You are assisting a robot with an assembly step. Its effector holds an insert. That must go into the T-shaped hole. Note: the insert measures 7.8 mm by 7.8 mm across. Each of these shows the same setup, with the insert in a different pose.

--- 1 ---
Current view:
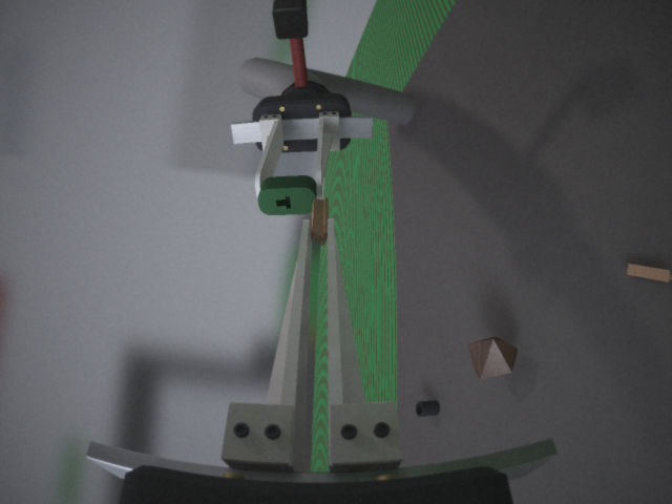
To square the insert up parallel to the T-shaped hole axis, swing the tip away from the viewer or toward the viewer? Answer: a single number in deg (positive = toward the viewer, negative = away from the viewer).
0.9

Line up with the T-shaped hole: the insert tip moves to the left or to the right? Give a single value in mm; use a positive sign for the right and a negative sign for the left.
-21.6
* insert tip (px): [320, 201]
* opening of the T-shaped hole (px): [283, 202]

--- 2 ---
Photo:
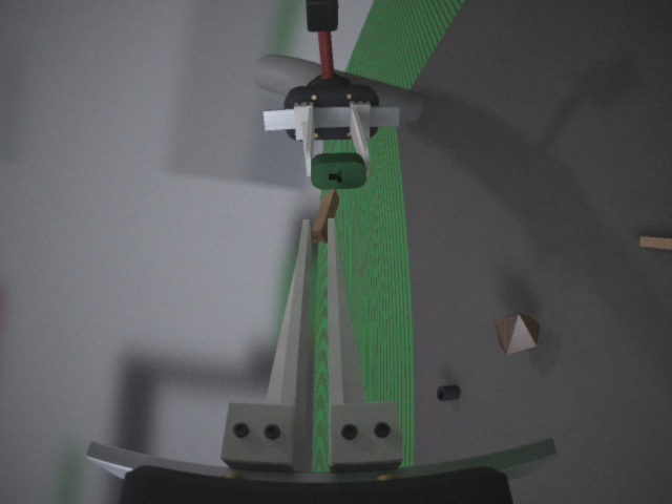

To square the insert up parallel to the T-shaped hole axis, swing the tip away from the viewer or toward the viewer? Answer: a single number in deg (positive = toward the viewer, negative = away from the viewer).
-8.9

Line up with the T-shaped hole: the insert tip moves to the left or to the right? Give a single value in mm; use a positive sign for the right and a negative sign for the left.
3.2
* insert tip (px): [331, 194]
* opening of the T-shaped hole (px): [335, 176]

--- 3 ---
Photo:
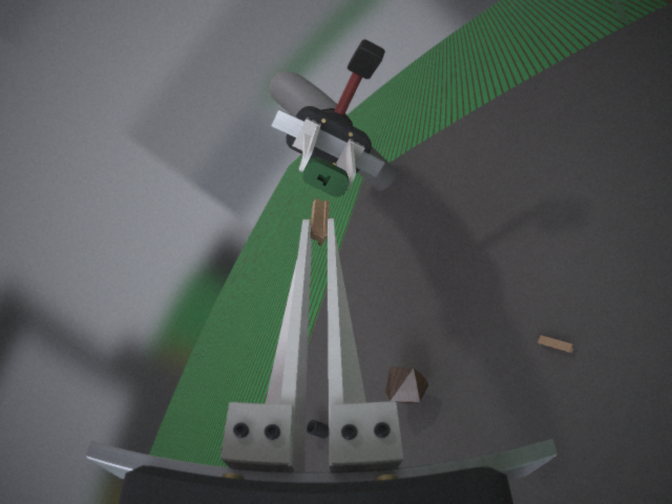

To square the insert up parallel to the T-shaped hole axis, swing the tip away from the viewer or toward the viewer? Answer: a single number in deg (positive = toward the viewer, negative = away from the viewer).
-7.4

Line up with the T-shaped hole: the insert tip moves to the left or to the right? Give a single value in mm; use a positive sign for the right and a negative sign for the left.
0.4
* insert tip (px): [320, 202]
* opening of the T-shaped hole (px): [323, 179]

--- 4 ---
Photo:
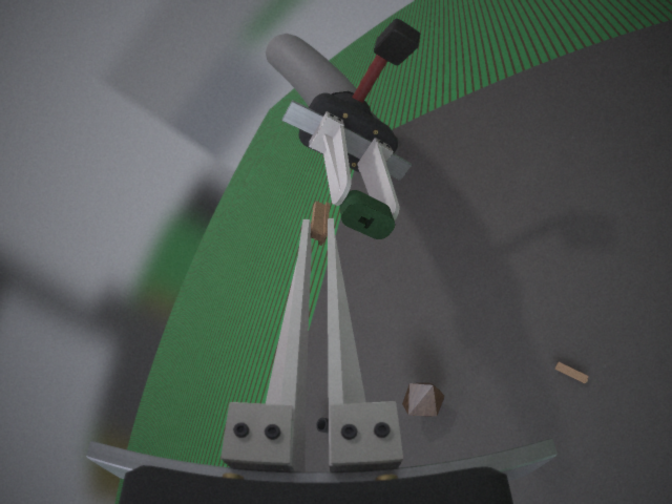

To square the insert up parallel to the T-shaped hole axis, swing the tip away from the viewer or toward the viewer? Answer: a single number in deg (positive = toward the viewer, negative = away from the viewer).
6.7

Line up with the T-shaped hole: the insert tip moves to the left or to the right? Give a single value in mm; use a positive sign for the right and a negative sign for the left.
25.5
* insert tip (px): [320, 205]
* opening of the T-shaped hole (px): [365, 221]

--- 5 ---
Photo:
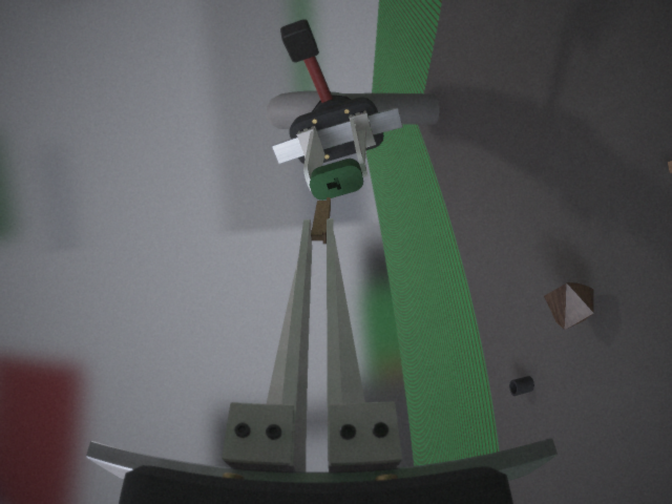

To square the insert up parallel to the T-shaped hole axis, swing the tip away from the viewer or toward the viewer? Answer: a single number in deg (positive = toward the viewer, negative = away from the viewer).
-4.4

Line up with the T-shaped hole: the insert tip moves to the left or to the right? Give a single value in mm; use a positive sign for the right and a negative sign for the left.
5.2
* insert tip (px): [324, 202]
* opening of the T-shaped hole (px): [333, 184]

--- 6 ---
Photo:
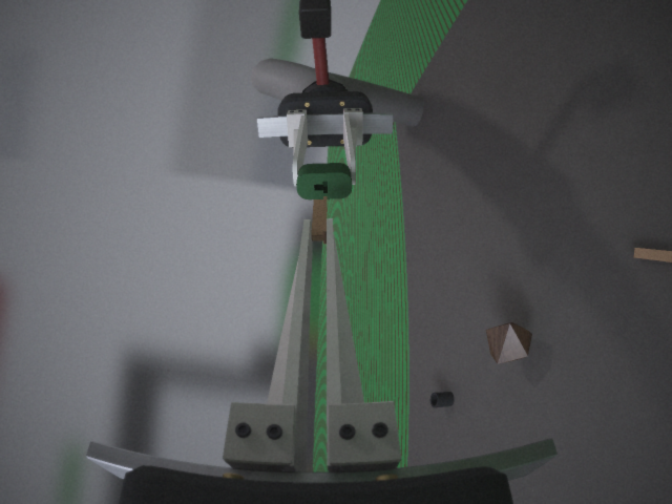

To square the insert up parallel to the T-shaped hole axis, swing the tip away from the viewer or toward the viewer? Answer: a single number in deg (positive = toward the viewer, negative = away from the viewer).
0.0

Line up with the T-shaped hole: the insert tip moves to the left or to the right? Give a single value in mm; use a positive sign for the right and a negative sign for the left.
0.0
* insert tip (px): [320, 201]
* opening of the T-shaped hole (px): [320, 187]

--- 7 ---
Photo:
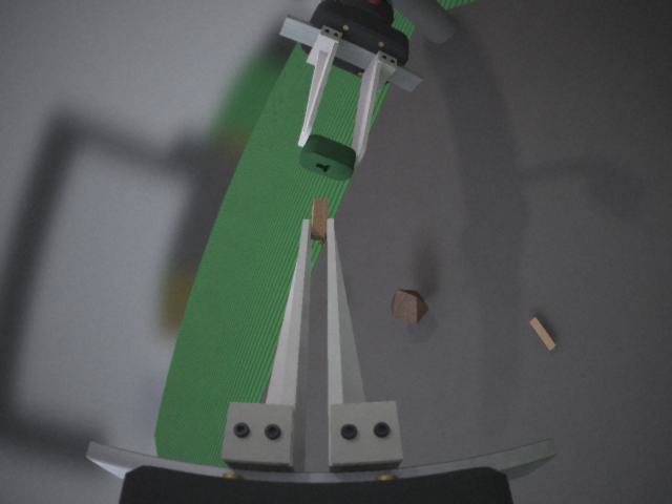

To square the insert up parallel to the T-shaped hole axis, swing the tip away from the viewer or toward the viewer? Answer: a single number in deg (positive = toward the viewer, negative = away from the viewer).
29.8

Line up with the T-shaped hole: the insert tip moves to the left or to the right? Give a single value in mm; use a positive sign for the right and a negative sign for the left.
-3.1
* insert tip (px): [320, 201]
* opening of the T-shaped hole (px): [322, 166]

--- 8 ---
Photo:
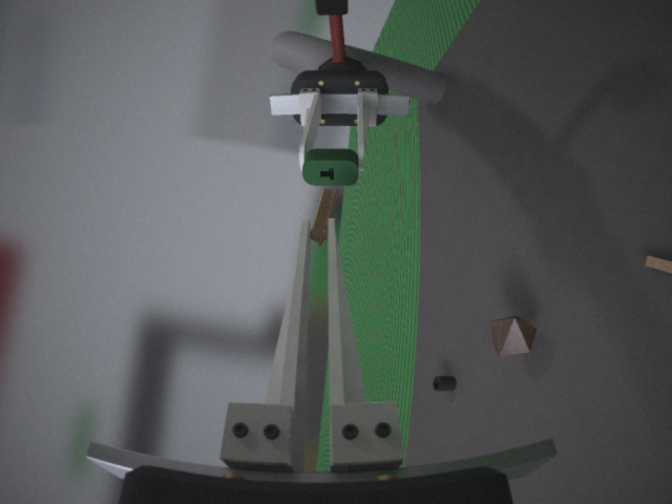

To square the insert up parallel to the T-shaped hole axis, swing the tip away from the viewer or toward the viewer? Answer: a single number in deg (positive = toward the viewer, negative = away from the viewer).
-8.9

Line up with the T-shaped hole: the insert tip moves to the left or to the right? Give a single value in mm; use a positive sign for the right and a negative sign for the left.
-3.0
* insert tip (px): [329, 192]
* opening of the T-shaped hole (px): [326, 174]
